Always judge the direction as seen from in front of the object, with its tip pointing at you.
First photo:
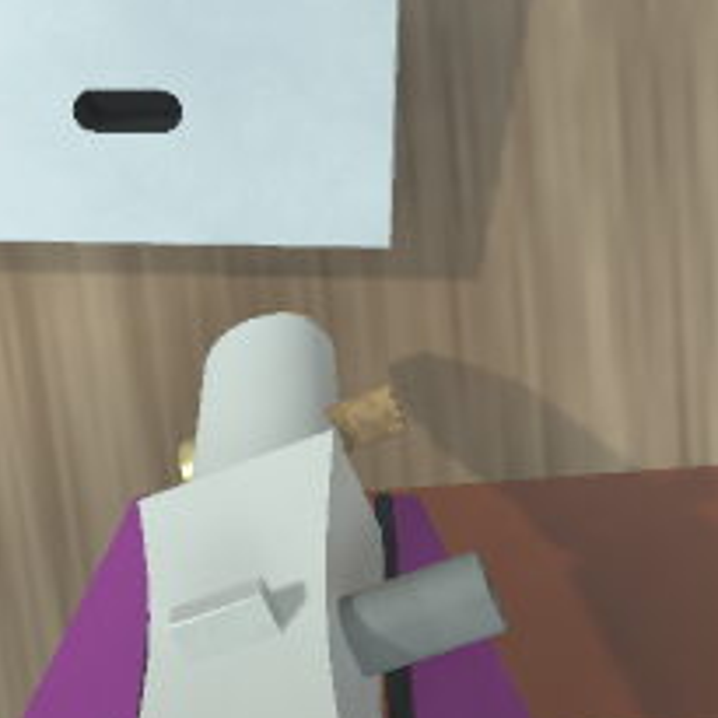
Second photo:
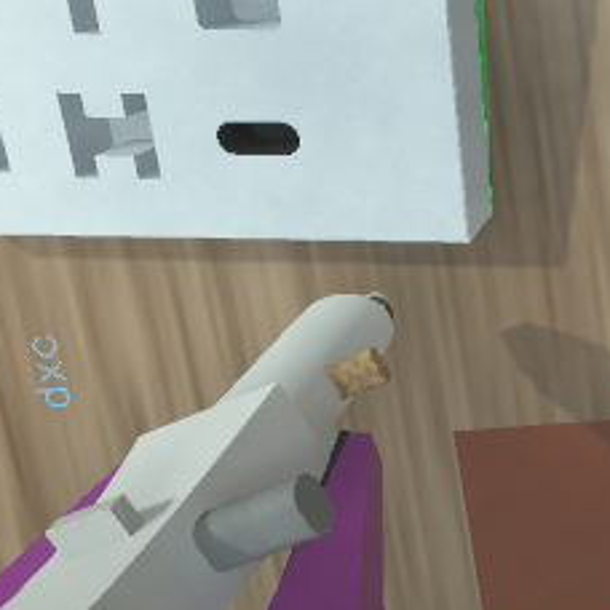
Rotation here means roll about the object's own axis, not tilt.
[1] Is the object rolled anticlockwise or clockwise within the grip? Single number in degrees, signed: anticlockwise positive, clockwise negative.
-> -23
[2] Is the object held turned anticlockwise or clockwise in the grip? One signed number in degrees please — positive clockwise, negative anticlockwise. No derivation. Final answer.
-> 23
